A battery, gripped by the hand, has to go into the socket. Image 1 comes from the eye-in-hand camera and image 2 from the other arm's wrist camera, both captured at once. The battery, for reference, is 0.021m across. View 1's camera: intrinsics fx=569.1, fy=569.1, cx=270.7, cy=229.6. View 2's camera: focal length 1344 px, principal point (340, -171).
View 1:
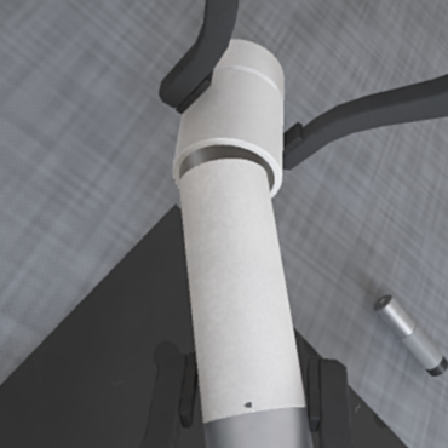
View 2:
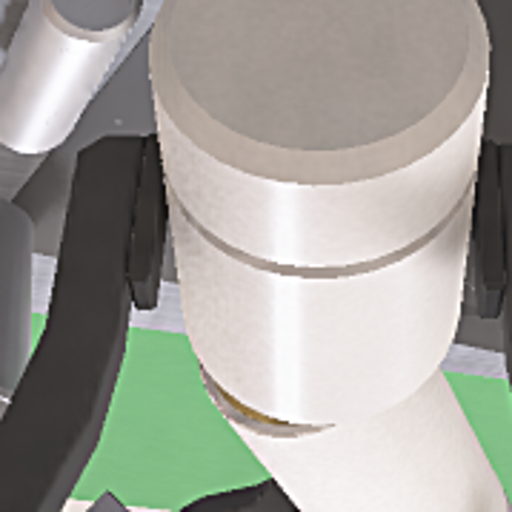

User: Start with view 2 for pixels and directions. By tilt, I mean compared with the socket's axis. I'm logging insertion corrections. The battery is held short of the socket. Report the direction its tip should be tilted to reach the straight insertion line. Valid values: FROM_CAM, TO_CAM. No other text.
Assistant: FROM_CAM
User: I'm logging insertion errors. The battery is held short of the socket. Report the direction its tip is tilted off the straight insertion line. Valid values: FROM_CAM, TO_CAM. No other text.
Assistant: TO_CAM
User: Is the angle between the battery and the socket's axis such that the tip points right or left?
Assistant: left
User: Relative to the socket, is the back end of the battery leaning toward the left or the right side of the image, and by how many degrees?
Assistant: Toward the right side, 16 degrees
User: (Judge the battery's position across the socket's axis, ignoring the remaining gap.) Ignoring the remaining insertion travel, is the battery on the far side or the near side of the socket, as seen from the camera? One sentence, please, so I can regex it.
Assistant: It is on the near side.
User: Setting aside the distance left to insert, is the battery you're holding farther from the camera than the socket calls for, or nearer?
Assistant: Nearer
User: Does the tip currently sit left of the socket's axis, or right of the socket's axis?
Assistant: left
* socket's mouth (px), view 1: (227, 178)
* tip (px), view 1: (223, 180)
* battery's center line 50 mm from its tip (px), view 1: (252, 393)
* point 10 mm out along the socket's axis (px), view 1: (223, 210)
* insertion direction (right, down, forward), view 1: [0.03, -0.81, 0.58]
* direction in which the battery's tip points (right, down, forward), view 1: [-0.15, -0.91, 0.39]
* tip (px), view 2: (297, 327)
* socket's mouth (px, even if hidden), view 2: (321, 290)
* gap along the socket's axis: 3.3 mm
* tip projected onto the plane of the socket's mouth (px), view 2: (297, 309)
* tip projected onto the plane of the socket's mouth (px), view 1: (224, 170)
